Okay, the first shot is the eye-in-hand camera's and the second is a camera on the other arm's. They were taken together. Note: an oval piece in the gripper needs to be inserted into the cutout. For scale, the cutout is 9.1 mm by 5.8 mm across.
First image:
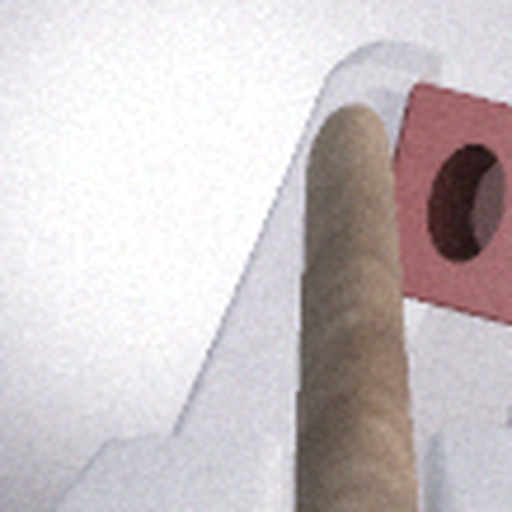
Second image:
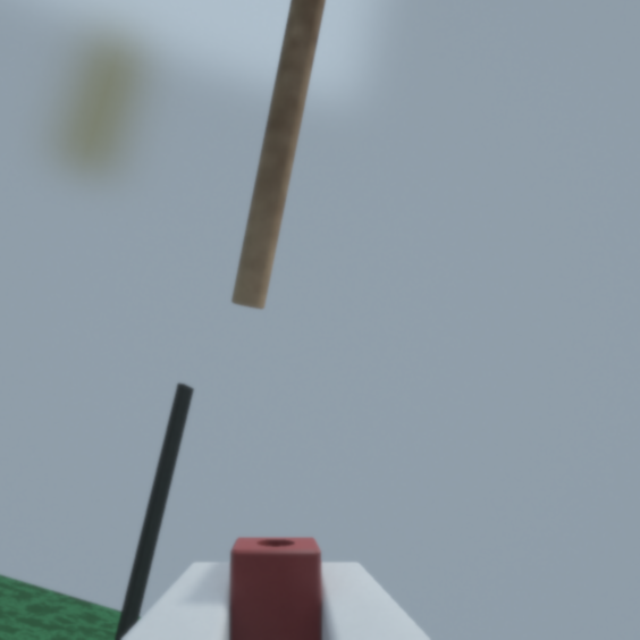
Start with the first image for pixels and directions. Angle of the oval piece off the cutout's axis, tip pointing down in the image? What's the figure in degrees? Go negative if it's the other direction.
-16
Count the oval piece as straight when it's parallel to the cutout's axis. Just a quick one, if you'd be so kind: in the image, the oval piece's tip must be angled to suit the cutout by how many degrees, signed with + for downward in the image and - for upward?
+16°
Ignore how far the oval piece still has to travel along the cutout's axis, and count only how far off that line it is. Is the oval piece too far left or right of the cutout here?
left
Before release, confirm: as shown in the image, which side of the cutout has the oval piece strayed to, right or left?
Left
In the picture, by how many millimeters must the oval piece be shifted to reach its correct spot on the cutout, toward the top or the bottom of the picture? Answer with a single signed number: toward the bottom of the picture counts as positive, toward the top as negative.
+2 mm
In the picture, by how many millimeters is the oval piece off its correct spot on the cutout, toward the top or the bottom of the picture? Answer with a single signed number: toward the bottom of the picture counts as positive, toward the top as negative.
-2 mm
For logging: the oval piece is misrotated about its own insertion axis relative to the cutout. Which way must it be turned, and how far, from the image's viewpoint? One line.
clockwise 6 degrees
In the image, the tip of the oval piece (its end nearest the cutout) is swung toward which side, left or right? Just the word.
left
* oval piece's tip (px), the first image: (348, 169)
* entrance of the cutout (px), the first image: (466, 202)
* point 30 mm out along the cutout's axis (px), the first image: (425, 198)
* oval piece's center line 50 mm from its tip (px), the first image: (353, 457)
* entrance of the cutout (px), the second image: (275, 542)
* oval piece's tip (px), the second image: (247, 305)
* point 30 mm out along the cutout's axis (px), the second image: (275, 344)
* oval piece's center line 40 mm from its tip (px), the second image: (296, 59)
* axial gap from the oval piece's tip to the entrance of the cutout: 36 mm
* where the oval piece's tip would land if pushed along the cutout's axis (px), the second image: (245, 542)
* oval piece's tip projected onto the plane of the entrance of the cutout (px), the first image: (411, 179)
